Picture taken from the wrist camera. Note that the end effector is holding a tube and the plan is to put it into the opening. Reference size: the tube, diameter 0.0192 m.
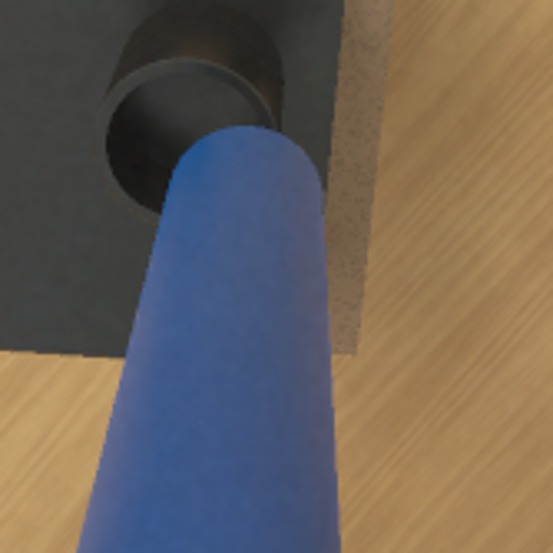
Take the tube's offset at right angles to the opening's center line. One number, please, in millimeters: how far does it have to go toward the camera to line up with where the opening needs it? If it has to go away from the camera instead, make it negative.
-2.5 mm
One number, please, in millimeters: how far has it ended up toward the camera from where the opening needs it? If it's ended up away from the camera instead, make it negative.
+2.5 mm
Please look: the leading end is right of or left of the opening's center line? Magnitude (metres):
right, 0.0088 m
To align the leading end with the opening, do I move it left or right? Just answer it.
left
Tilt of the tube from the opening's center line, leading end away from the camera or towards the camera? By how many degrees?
away, 5°
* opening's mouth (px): (185, 146)
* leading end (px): (245, 200)
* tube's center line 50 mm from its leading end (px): (226, 390)
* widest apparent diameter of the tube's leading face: 155 px
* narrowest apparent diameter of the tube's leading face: 145 px
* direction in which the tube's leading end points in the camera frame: [-0.05, -0.20, 0.98]
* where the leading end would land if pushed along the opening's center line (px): (252, 140)
